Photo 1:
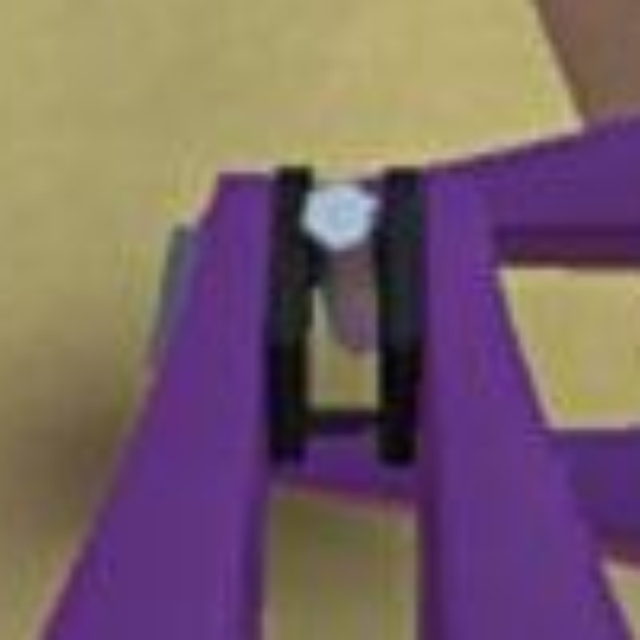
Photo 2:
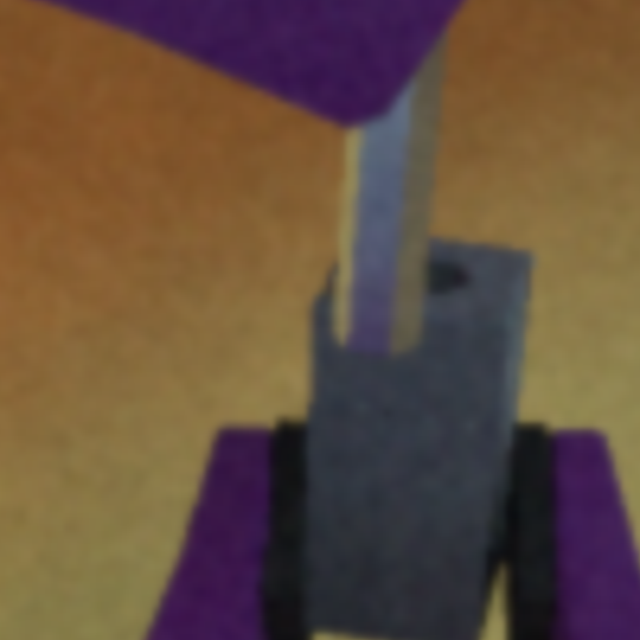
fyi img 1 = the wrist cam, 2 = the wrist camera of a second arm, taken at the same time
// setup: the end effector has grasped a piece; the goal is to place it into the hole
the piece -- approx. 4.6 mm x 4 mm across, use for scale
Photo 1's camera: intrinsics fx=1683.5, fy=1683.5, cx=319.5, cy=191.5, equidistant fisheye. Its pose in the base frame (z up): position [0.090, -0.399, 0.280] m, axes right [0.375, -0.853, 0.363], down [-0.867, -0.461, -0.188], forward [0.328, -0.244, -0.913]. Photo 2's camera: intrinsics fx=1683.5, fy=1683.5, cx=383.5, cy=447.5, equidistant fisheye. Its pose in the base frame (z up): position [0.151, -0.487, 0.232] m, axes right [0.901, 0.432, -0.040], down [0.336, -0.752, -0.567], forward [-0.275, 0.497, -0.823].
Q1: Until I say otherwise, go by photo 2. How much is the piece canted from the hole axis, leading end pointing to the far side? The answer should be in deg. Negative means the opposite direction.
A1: -2
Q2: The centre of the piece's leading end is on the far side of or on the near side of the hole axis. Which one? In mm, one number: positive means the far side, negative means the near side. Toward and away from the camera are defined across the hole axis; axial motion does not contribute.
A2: -10.5
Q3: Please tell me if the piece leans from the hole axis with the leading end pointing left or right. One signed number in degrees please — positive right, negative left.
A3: -1
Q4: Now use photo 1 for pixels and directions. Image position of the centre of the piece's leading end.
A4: [359, 330]
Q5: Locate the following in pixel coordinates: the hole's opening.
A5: [225, 301]
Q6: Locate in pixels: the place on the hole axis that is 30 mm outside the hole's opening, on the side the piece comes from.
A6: [183, 198]
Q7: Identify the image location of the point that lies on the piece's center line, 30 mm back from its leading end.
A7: [340, 223]
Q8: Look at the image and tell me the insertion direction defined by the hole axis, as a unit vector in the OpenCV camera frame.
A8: [0.03, 0.27, 0.96]
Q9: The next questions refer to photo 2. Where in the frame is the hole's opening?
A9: [427, 272]
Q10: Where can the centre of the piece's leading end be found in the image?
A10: [376, 341]
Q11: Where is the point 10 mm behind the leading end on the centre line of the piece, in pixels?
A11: [389, 166]
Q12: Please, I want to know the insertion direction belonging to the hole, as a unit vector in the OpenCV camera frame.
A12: [-0.05, 0.84, 0.54]
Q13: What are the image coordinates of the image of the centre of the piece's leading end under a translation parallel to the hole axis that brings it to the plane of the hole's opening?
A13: [375, 357]
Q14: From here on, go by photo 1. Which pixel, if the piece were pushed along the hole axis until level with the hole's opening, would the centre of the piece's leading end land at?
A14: [359, 332]
